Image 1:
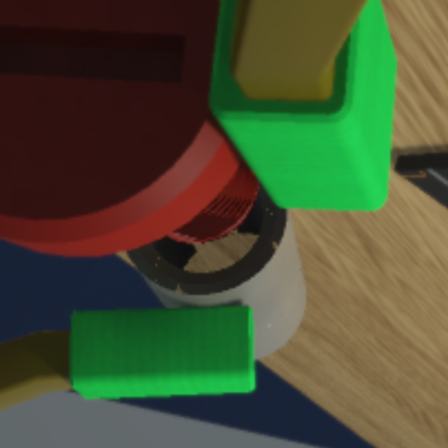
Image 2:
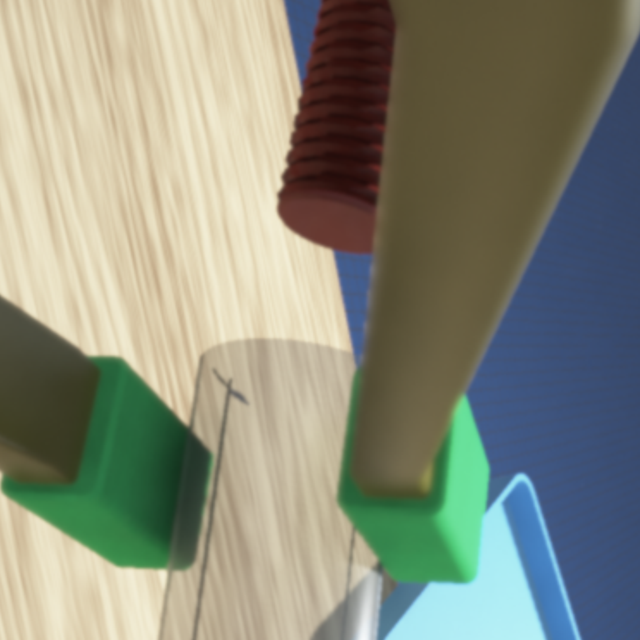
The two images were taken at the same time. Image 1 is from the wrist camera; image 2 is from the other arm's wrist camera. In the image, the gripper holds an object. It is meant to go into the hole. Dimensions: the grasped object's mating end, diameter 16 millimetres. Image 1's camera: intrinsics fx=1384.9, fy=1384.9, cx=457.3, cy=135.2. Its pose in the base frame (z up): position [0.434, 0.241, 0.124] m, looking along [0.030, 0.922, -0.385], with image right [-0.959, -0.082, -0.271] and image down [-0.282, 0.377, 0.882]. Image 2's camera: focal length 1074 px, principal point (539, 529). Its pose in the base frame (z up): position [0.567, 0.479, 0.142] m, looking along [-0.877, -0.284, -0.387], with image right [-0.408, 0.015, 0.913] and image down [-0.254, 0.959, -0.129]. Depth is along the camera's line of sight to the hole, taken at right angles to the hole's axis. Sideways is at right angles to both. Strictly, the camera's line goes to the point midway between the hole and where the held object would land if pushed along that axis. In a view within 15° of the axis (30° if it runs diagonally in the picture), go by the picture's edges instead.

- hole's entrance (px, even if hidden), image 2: (300, 380)
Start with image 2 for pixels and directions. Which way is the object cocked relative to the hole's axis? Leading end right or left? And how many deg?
left, 5°
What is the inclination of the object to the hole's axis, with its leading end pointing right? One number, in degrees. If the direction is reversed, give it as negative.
-5
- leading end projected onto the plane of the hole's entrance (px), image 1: (215, 223)
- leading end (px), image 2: (337, 228)
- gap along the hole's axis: 21.2 mm
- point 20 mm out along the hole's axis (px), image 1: (184, 171)
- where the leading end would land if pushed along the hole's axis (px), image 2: (318, 386)
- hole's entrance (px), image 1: (202, 212)
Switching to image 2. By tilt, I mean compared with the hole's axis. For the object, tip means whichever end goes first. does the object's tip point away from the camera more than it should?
yes
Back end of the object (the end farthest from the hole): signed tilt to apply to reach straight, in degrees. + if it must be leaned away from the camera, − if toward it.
6°
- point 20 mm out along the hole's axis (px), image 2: (319, 228)
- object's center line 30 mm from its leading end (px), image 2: (381, 14)
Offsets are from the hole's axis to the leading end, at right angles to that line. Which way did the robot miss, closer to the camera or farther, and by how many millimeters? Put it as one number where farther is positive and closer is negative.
+1.1 mm
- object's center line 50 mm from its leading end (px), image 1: (93, 87)
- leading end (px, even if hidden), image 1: (197, 181)
